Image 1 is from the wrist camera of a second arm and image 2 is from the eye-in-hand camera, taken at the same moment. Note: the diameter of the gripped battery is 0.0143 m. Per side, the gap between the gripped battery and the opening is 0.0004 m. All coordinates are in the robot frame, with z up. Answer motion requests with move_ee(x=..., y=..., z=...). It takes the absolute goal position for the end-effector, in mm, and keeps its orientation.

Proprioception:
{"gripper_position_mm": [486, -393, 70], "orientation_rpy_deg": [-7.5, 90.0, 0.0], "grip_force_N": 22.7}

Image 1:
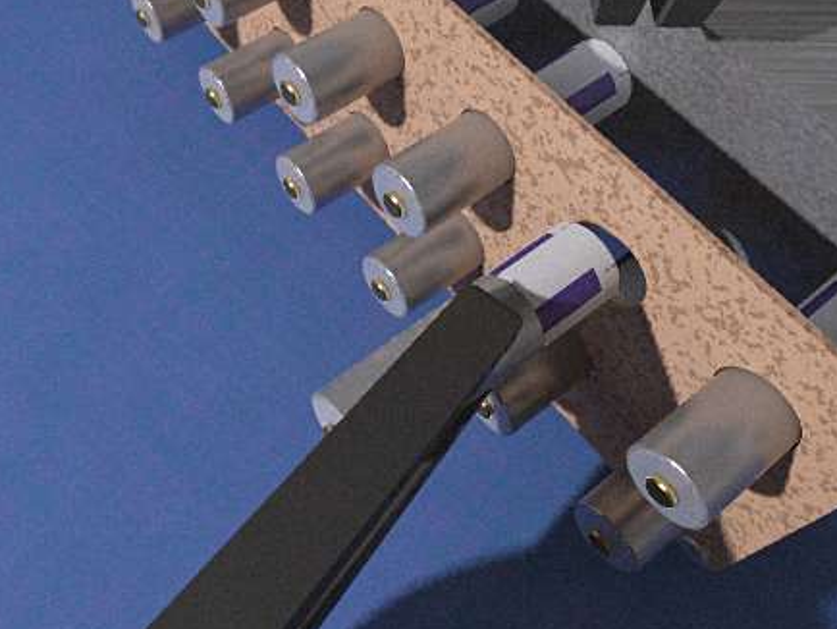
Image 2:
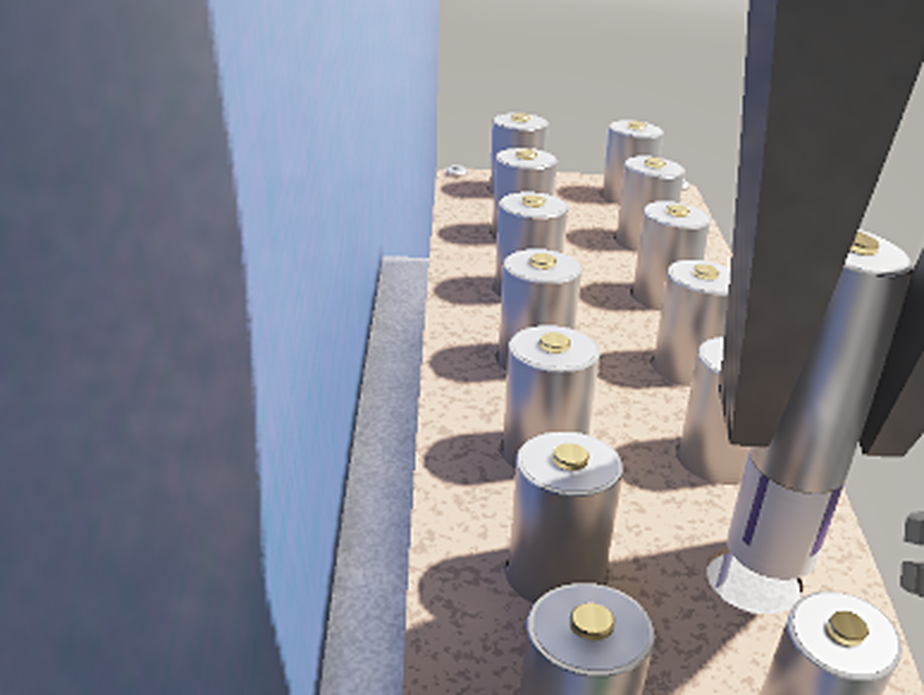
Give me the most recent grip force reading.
22.7 N

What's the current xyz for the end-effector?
[486, -393, 70]
